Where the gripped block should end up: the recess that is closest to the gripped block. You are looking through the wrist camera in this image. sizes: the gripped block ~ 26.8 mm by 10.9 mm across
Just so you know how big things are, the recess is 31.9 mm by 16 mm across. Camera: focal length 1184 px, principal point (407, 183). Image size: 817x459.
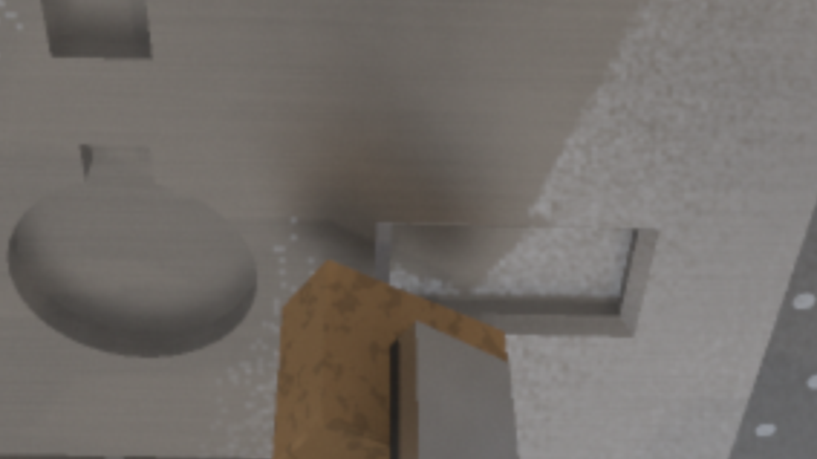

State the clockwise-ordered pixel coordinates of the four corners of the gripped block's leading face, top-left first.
(328, 259), (500, 329), (455, 368), (287, 303)

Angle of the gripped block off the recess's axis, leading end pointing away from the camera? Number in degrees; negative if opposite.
-5.8

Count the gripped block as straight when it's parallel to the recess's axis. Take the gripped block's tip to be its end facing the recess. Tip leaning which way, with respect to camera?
Toward the camera.

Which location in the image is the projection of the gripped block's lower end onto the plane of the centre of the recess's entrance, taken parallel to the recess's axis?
(395, 283)

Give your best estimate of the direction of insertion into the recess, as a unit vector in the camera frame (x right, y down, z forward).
[-0.01, -0.64, 0.77]

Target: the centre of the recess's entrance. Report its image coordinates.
(511, 282)

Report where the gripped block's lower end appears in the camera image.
(395, 316)

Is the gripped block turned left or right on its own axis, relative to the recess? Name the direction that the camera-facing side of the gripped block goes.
Right

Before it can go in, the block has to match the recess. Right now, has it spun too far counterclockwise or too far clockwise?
clockwise

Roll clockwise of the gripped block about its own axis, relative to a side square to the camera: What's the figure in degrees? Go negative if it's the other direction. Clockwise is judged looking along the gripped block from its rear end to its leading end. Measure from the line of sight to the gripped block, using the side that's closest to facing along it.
34.1

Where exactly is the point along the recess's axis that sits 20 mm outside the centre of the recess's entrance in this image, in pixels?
(524, 401)

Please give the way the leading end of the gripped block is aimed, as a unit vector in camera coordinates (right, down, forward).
[-0.02, -0.71, 0.70]

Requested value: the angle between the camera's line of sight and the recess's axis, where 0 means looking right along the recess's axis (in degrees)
44.7 deg

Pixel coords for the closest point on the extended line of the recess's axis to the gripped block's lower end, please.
(514, 315)

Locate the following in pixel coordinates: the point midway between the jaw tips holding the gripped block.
(408, 391)

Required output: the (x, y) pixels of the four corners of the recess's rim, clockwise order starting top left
(392, 234), (641, 240), (622, 327), (388, 322)

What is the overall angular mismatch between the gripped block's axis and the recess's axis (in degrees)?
5.8 deg
